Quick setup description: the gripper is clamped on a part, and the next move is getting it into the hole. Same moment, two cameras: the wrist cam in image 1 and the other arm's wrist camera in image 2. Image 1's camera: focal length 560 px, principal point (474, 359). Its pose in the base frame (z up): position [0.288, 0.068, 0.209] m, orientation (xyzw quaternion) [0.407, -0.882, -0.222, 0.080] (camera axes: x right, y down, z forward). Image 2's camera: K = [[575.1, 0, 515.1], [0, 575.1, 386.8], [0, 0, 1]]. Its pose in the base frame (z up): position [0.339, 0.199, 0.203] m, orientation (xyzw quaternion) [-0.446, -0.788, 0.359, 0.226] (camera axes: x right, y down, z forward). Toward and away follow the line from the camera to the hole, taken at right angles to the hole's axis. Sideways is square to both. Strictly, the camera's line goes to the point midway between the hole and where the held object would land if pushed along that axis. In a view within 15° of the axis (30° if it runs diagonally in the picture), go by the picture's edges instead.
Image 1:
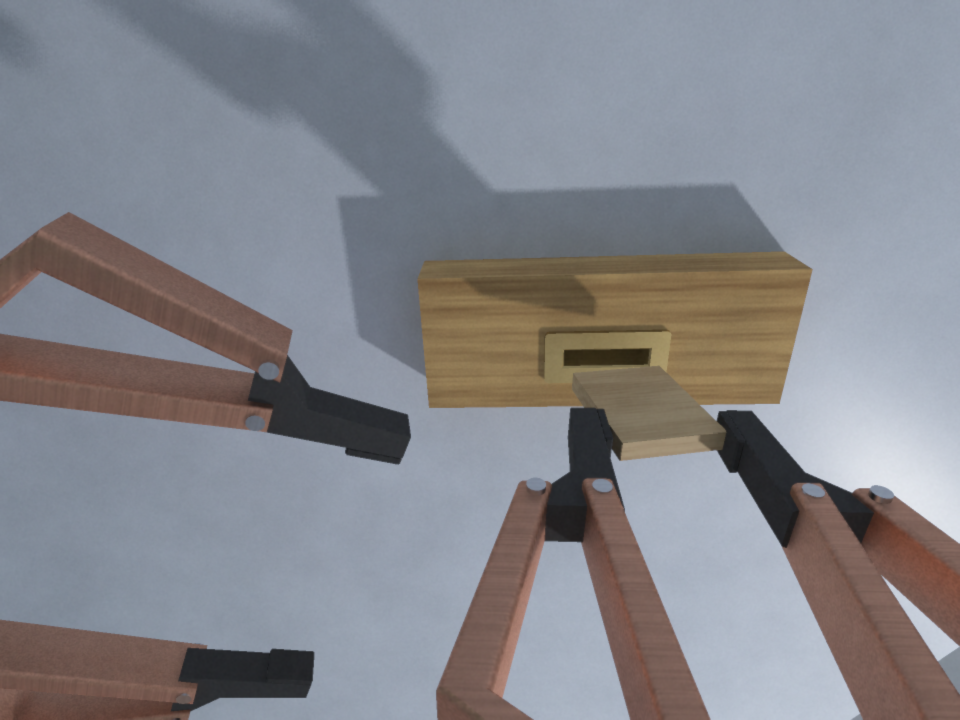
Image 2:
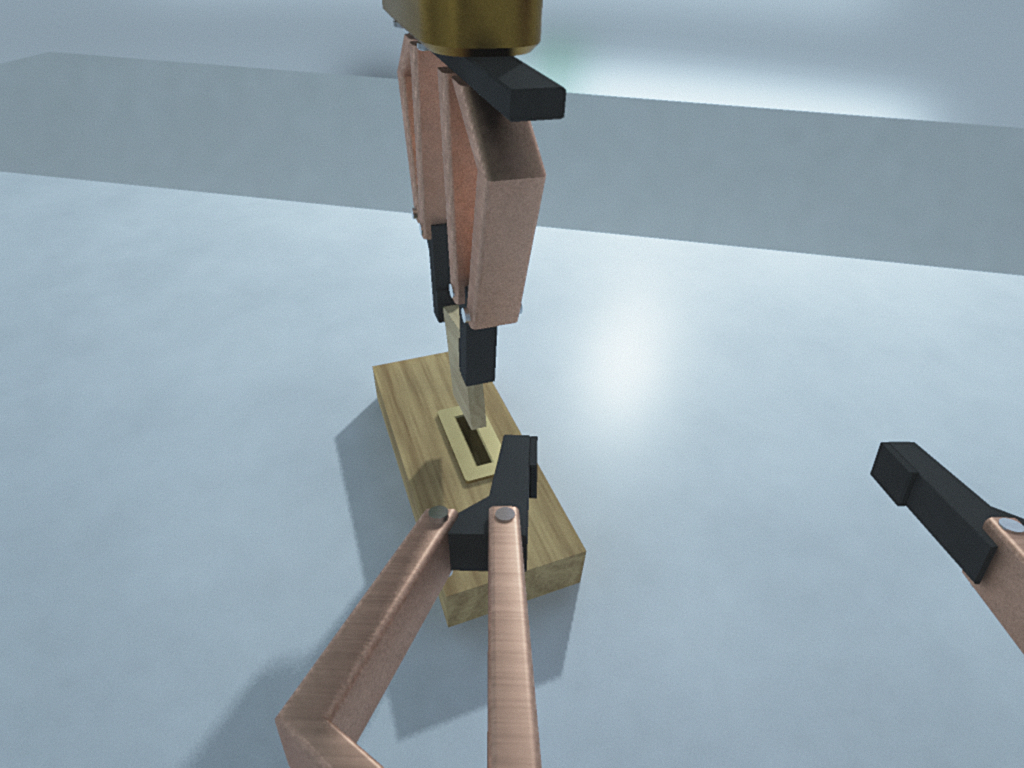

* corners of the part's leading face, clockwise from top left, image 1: (572, 372), (659, 365), (656, 381), (571, 388)
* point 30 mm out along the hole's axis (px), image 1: (622, 400)
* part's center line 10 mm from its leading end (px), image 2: (467, 389)
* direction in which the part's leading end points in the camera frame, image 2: [0.05, 0.87, 0.48]
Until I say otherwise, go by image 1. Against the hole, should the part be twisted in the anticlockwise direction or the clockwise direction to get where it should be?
anticlockwise
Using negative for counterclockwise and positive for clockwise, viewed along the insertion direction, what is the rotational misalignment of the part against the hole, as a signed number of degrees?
+2.0°
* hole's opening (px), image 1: (606, 358)
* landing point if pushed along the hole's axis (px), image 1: (607, 354)
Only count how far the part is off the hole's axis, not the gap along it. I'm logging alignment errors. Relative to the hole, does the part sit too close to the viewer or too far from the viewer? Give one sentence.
It sits too close to the viewer.
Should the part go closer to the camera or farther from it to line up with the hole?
Farther
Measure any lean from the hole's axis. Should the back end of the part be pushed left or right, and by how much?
Left, 11.3°
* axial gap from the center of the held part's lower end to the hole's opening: 17.0 mm
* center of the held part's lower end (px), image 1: (615, 377)
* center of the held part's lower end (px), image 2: (469, 410)
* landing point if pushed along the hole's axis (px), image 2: (469, 438)
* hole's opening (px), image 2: (473, 438)
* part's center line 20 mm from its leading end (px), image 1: (640, 406)
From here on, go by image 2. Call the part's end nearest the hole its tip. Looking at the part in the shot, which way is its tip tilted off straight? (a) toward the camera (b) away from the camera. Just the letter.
a
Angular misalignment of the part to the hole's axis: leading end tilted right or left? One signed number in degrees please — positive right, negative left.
4.0
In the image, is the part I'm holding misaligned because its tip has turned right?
Yes
